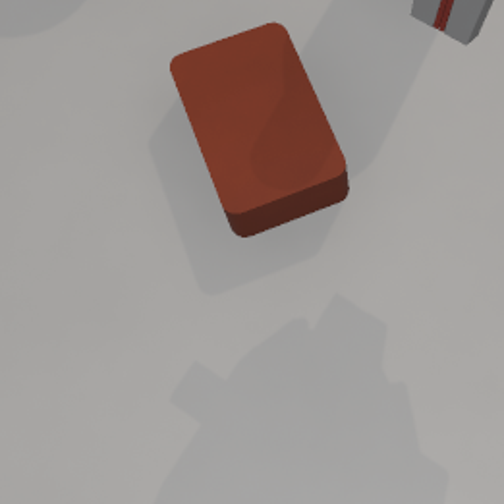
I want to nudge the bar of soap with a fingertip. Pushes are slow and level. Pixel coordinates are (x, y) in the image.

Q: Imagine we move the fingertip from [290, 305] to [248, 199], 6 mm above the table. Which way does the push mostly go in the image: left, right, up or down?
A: up

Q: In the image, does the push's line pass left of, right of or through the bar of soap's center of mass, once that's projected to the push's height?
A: Left of it

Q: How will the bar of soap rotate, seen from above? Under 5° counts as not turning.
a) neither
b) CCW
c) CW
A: c
